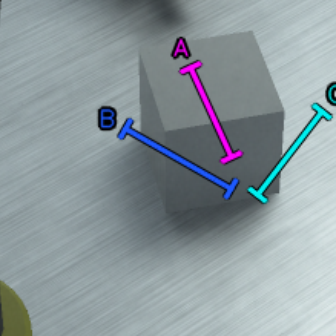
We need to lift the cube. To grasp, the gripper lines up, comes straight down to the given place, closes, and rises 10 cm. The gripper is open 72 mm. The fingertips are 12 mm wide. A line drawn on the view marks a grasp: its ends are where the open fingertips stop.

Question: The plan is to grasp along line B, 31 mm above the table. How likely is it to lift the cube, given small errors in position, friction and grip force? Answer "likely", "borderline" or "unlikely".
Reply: unlikely
